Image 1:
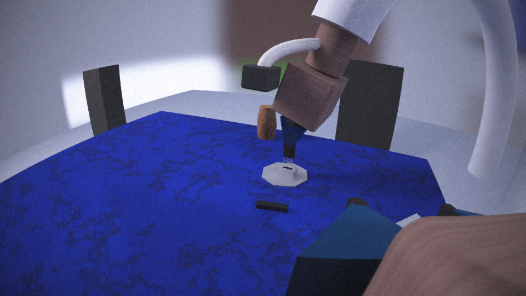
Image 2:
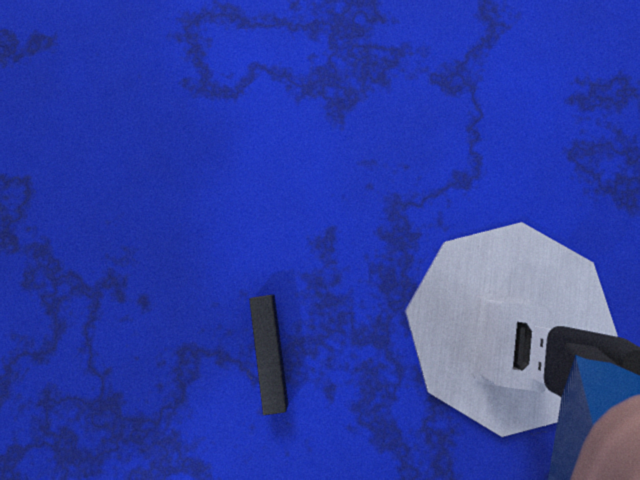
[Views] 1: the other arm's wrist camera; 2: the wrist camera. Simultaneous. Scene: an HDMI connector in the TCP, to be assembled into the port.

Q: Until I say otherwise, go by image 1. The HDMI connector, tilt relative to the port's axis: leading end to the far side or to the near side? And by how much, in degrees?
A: 0 deg

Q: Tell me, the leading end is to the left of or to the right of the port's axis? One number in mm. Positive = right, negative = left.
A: 0.0

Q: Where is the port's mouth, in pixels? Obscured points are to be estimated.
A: (287, 168)

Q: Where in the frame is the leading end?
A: (288, 162)

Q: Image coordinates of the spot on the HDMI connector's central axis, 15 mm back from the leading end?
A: (289, 152)

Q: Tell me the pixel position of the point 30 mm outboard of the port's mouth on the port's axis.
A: (289, 148)

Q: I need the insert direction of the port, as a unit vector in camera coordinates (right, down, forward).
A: [-0.01, 0.91, 0.42]

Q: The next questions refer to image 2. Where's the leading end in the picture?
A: (540, 352)

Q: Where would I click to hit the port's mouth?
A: (522, 346)

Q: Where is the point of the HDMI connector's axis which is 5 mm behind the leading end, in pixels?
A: (550, 356)

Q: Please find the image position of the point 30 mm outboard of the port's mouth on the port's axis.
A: (591, 370)

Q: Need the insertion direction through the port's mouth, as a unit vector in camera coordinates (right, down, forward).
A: [0.01, 0.10, 0.99]

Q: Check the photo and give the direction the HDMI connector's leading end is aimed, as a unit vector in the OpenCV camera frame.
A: [0.01, 0.10, 0.99]

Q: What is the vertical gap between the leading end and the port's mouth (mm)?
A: 9.5 mm

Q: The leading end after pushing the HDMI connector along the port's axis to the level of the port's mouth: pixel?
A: (522, 346)

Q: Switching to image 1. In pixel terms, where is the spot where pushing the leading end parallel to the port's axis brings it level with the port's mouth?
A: (287, 168)
